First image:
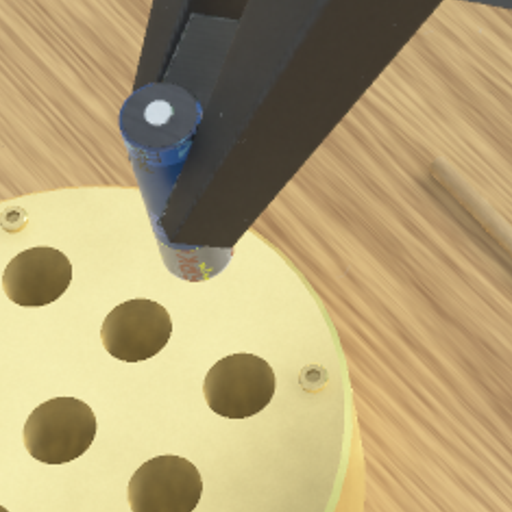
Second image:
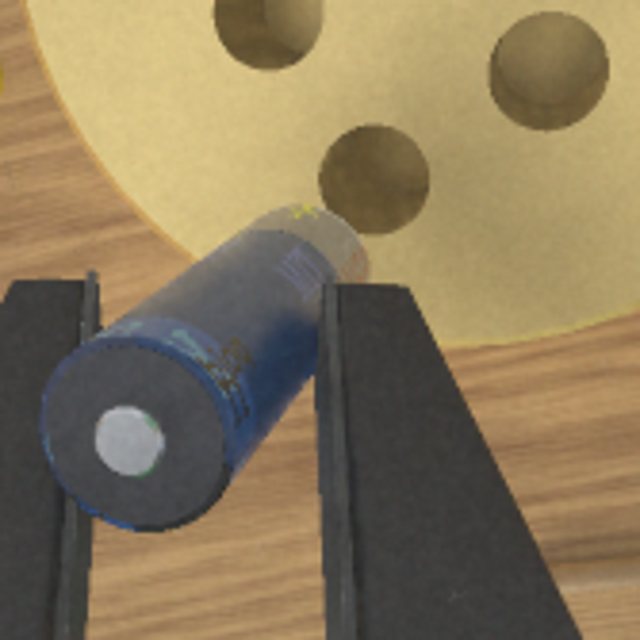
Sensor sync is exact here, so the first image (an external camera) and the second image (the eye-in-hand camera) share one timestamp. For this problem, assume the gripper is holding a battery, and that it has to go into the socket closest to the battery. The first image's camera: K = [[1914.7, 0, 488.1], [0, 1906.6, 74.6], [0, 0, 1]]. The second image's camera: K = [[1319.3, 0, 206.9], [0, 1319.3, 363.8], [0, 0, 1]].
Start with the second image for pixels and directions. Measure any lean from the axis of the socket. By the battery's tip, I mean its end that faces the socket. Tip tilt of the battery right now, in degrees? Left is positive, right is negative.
-2.8°
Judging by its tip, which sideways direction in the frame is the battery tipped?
Right
